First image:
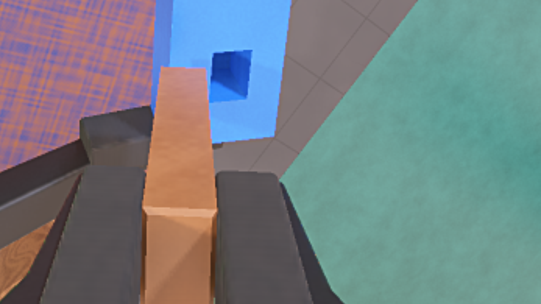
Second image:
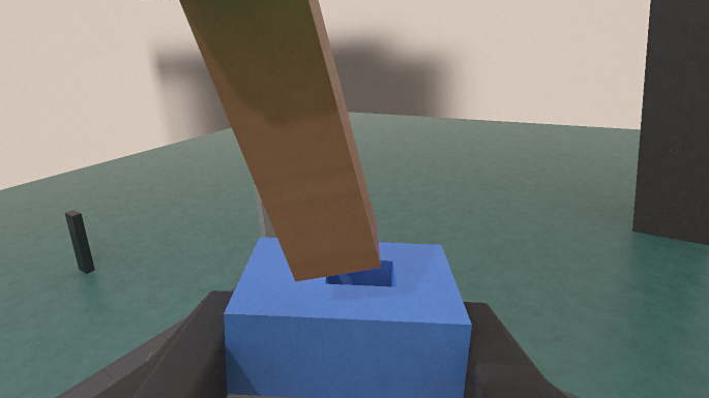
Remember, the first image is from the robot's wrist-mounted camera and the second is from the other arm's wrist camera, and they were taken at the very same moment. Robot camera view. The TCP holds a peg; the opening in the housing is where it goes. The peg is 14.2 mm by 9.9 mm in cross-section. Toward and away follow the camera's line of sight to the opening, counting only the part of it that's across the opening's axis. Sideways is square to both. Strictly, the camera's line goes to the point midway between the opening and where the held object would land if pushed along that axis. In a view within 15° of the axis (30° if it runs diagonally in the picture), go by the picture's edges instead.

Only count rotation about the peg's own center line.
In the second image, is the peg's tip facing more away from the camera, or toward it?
Away
